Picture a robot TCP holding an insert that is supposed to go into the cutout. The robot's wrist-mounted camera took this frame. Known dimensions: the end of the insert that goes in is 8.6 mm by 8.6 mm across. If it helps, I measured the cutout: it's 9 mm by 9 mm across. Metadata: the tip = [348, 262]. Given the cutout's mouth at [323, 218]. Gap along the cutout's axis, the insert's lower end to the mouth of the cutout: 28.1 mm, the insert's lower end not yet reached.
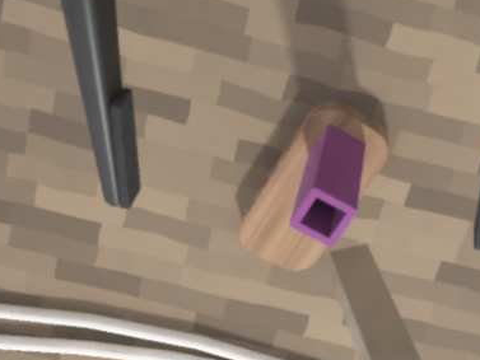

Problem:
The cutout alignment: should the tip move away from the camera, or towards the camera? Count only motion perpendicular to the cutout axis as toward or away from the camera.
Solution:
Away

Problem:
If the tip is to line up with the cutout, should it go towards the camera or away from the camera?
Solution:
Away

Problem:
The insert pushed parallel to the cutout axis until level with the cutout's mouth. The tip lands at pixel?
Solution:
[357, 197]

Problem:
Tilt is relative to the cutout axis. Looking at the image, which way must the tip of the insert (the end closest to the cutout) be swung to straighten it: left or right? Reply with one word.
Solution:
right

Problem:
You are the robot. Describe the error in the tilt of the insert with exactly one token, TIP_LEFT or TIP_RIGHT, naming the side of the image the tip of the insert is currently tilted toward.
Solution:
TIP_LEFT

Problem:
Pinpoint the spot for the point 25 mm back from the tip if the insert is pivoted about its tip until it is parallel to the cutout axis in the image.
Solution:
[338, 340]

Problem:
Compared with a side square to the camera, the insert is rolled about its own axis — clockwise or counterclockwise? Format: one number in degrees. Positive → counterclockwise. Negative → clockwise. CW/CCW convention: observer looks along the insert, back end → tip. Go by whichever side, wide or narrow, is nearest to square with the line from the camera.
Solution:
-15

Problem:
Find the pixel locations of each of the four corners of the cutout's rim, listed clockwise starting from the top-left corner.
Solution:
[316, 197], [346, 213], [329, 238], [299, 222]

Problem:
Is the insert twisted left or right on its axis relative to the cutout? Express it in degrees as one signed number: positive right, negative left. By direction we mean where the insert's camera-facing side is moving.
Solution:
-34

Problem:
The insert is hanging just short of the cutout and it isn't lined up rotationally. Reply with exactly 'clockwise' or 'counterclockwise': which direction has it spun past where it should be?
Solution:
counterclockwise
